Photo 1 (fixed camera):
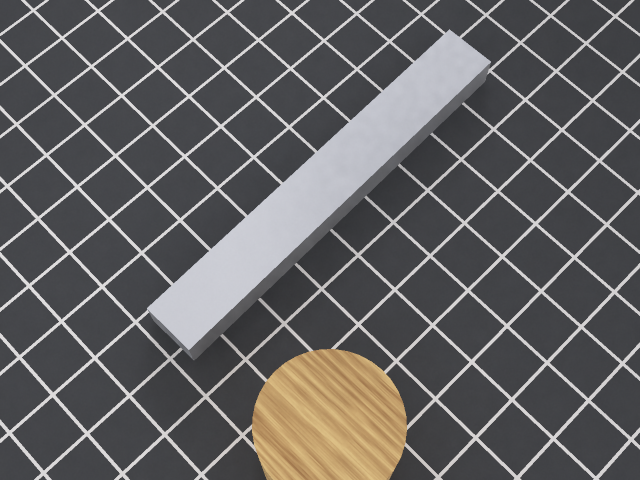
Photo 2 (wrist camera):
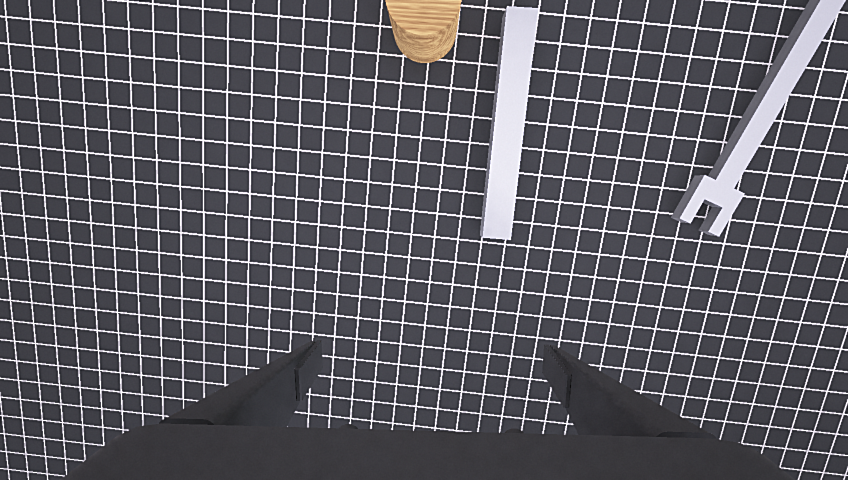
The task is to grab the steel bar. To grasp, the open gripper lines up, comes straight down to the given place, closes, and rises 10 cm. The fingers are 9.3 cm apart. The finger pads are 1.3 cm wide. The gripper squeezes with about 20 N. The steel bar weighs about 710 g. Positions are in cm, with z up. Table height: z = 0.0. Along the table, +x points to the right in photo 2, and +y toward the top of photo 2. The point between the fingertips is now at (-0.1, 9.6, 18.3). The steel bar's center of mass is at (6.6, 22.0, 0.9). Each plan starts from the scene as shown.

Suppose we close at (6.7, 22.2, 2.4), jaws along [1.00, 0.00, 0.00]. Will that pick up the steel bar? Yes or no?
No

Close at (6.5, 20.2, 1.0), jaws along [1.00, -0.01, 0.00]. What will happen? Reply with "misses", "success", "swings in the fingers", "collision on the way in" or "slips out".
success

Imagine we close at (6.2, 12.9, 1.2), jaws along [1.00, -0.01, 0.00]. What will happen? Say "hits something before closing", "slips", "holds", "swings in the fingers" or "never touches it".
swings in the fingers

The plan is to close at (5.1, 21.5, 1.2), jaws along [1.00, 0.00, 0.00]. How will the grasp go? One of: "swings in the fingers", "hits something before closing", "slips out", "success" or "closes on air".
success

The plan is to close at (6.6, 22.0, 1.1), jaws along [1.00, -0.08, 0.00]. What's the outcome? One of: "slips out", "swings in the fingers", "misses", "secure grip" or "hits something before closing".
secure grip

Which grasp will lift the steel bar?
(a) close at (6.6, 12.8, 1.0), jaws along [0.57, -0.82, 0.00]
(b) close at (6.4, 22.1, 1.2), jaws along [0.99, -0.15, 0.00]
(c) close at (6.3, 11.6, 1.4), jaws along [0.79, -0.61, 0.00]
(b)

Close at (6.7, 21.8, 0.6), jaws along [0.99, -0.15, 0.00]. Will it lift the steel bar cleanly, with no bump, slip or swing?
Yes.

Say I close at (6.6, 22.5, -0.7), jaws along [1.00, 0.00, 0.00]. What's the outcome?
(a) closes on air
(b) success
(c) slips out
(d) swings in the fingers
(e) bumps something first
e

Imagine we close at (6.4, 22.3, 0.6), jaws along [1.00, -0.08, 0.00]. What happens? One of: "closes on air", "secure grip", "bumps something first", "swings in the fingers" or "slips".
secure grip
